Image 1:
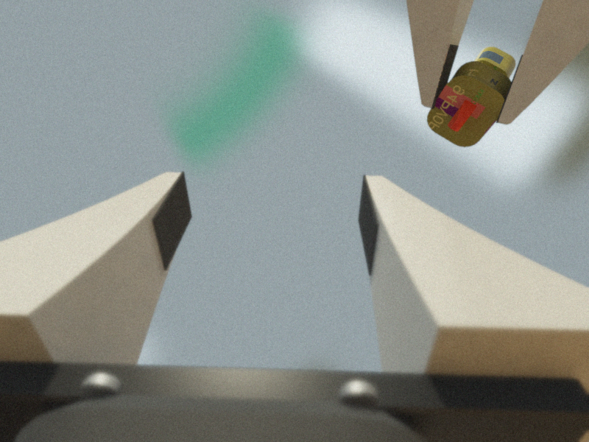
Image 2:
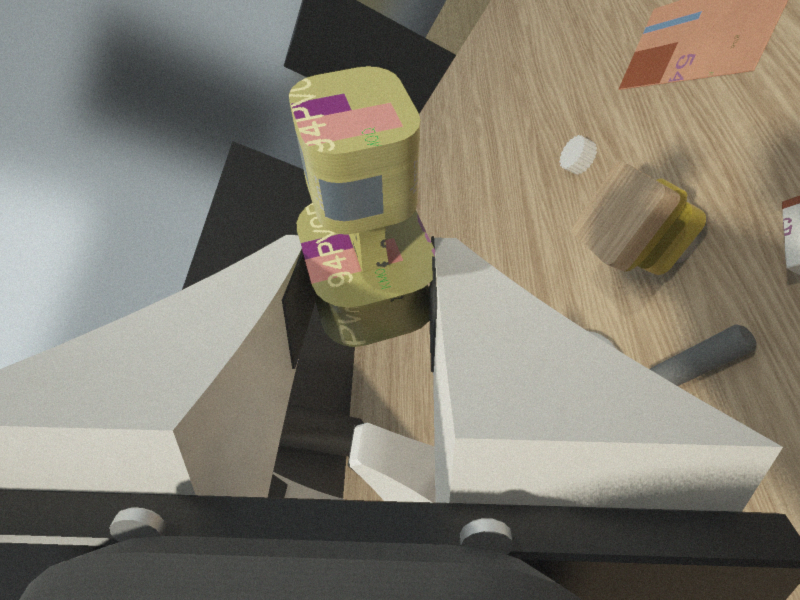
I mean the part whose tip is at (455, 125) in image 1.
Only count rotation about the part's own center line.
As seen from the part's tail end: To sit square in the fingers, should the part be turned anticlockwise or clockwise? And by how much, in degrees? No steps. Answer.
20° clockwise
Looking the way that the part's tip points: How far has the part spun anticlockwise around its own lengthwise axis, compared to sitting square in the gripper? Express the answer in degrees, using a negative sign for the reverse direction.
20
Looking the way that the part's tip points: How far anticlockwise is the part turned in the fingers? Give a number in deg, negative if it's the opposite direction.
20
